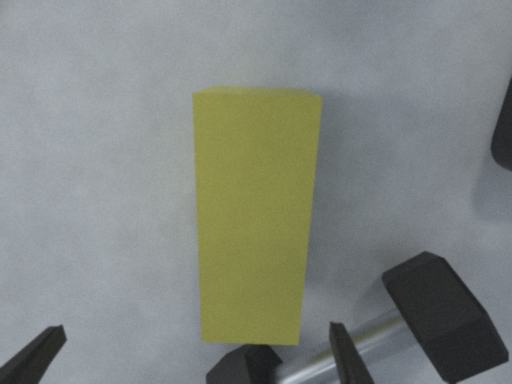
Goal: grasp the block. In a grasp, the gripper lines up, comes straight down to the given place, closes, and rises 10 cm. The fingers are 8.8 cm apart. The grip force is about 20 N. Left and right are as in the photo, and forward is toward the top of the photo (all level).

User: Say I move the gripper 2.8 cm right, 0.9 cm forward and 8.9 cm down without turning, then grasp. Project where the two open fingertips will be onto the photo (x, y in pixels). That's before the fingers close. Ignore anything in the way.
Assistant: [196, 206] and [349, 203]

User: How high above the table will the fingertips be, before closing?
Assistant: 2.6 cm

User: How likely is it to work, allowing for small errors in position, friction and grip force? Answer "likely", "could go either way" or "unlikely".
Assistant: likely

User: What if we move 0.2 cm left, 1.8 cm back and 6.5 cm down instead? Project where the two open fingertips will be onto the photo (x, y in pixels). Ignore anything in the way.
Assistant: [135, 268] and [298, 265]

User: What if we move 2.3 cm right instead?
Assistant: [134, 332] and [400, 329]

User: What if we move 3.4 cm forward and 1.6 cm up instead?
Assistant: [2, 273] and [352, 268]
